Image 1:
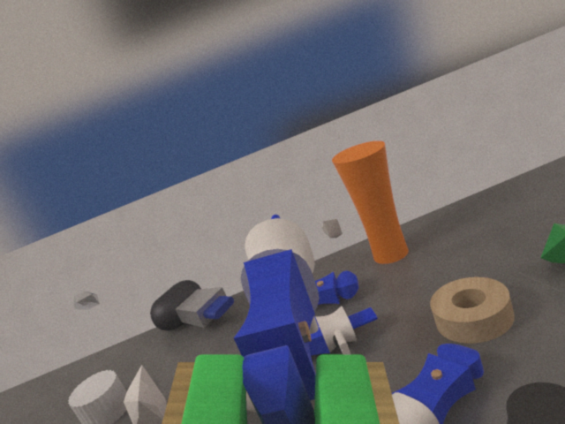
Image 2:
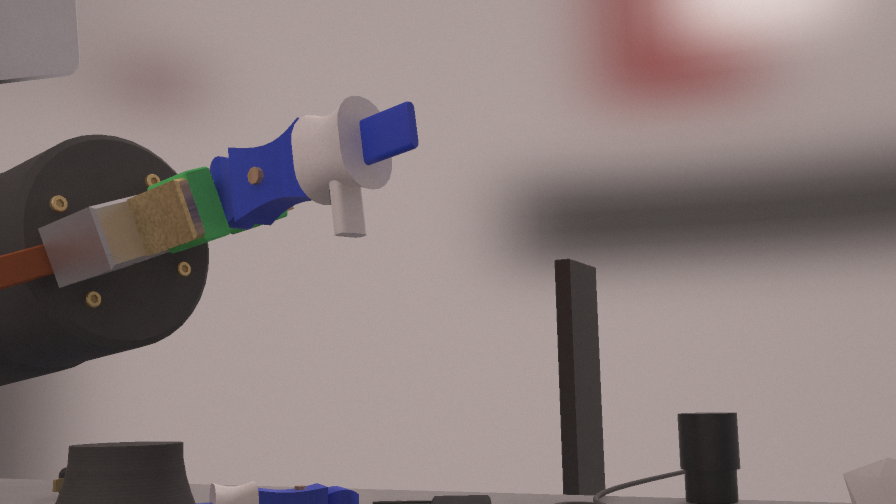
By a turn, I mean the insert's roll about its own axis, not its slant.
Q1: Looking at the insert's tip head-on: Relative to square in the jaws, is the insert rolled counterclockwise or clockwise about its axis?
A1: Clockwise
